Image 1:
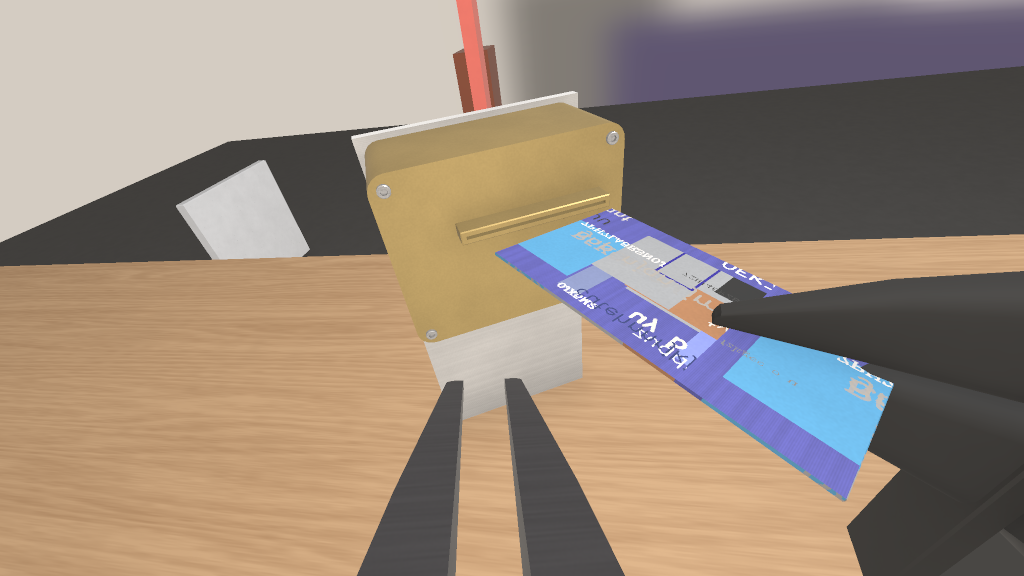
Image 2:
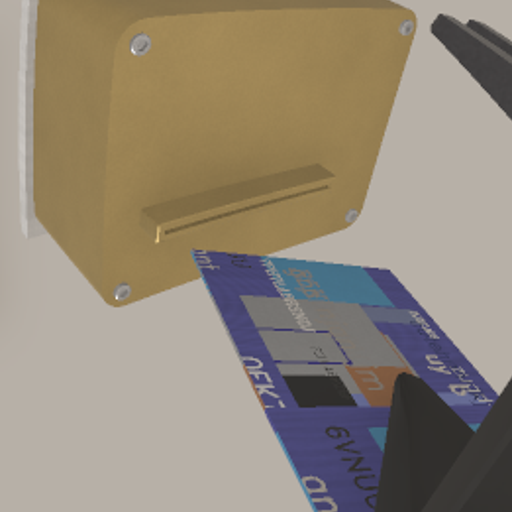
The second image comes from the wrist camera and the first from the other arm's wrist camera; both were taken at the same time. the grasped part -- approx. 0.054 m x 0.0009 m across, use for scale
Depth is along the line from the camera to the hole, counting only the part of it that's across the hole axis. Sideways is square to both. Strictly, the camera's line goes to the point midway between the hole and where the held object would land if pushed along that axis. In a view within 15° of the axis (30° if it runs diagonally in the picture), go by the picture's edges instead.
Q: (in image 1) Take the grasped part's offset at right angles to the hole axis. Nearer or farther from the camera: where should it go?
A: farther
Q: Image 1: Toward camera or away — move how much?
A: 3.7 mm away from the camera.
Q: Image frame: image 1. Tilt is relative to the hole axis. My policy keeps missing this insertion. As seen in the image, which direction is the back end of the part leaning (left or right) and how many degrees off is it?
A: Right, 14 degrees
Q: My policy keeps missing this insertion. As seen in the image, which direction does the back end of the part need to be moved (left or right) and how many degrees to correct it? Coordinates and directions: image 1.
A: Left, 14 degrees
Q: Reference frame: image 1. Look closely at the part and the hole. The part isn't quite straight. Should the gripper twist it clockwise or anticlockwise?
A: anticlockwise
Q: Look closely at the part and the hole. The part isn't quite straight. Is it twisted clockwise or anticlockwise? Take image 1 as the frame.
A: clockwise
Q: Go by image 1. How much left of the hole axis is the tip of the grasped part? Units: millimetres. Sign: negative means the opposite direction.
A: -3.1
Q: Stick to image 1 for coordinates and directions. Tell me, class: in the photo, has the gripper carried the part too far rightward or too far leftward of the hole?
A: It has carried it too far rightward.
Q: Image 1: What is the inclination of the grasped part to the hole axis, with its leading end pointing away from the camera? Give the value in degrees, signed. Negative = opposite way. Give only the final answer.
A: -19
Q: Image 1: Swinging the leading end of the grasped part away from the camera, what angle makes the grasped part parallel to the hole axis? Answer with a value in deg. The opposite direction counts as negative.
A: 19
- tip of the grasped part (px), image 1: (560, 228)
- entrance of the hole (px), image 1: (538, 219)
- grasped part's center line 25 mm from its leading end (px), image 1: (624, 264)
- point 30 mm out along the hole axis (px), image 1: (574, 258)
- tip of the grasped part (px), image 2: (296, 260)
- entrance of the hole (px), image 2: (255, 206)
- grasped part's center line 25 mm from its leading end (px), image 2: (334, 316)
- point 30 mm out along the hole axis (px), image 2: (333, 269)
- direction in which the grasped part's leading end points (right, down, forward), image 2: [-0.44, -0.59, 0.68]
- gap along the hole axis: 18.6 mm
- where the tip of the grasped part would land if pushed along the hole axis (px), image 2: (250, 222)
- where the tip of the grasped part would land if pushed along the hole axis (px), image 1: (538, 206)
